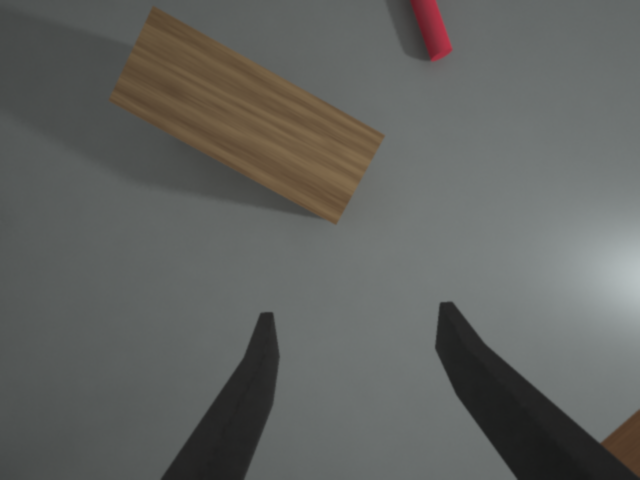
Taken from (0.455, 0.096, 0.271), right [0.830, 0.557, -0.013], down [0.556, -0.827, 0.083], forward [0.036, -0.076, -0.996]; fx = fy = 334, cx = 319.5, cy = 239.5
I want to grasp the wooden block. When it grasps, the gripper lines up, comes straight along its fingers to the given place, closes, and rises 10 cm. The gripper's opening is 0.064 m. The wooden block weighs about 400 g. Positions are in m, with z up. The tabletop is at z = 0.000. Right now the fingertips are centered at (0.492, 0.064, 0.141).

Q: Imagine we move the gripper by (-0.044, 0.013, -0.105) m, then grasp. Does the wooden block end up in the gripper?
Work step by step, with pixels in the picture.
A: Open fingertips: (255, 231) and (346, 225)
Their height above the table: 0.037 m
Way in: clear.
The fingers overlap it by 0.022 m from their tips.
They meet a corner or a slope.
That's too steep for friction to hold.
Answer: No.
